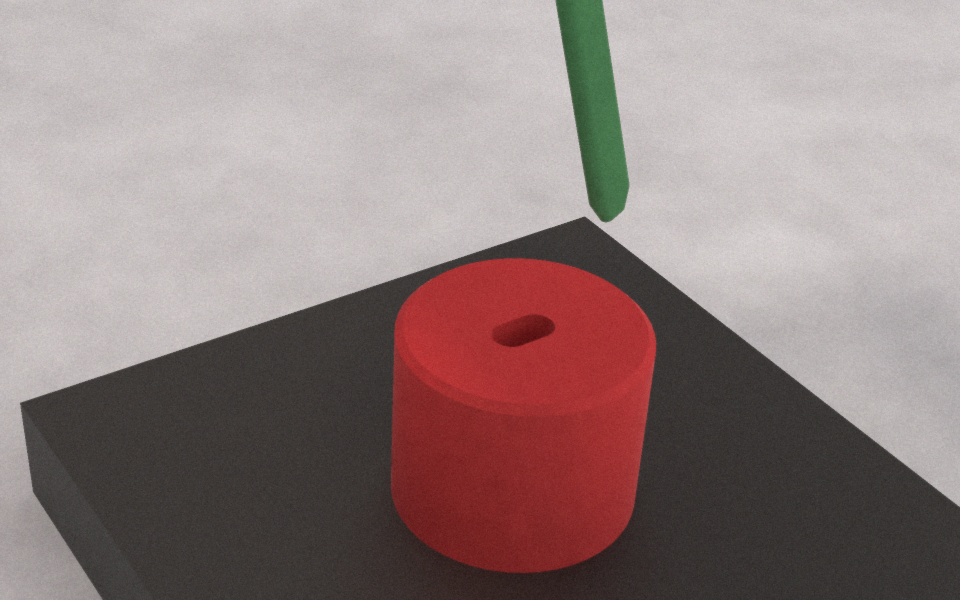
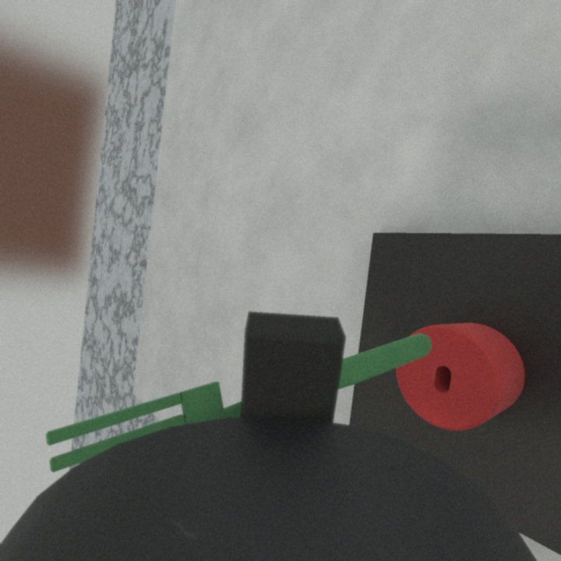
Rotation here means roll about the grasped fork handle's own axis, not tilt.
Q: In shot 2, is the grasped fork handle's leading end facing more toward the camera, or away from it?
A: Away
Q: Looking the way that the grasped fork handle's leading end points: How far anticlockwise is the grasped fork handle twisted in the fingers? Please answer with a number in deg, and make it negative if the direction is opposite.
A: 27.1
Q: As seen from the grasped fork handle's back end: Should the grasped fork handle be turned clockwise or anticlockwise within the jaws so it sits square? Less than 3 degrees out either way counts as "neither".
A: Clockwise
